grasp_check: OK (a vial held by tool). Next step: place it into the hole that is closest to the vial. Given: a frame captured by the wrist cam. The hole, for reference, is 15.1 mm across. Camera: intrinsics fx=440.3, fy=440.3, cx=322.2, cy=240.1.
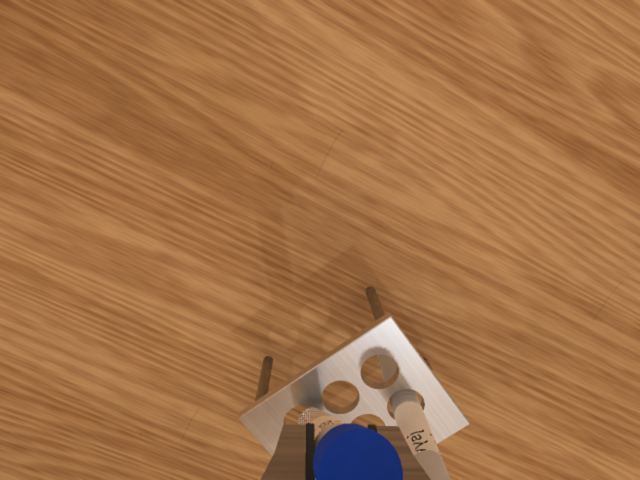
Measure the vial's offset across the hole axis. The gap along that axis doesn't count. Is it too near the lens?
Yes

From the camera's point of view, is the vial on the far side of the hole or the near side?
The near side

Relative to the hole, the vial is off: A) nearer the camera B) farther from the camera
A

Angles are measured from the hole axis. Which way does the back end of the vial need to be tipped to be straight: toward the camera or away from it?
The back end needs to be tipped away from the camera.

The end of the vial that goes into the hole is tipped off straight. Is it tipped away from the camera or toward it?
away

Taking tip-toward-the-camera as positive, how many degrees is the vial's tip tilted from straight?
-32 degrees

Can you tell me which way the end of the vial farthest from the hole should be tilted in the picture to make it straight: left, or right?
Left

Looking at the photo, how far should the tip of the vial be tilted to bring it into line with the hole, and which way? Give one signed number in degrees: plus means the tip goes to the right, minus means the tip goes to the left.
3°

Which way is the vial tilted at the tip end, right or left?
Left

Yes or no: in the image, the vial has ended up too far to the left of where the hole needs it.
No
